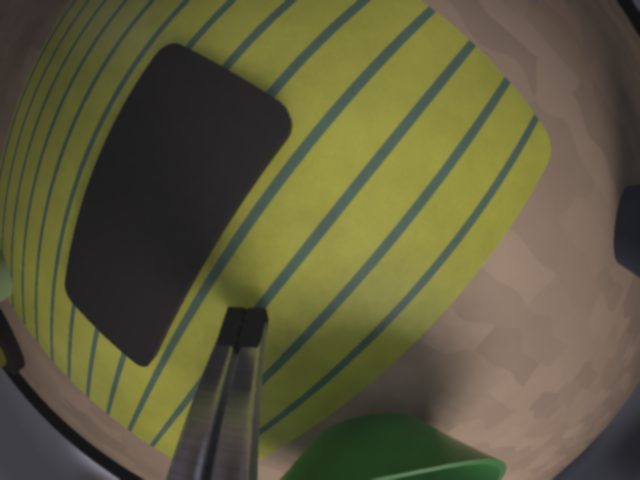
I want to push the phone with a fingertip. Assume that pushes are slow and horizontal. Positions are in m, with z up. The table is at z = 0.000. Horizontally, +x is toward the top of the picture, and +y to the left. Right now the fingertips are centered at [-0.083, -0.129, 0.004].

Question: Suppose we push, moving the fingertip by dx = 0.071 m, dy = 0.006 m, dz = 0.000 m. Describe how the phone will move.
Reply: It slides, and turns counterclockwise by about 20° (seen from above).

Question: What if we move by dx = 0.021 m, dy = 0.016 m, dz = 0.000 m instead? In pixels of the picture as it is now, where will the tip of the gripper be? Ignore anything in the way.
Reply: [201, 259]

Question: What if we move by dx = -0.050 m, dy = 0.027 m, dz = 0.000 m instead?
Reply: [210, 394]
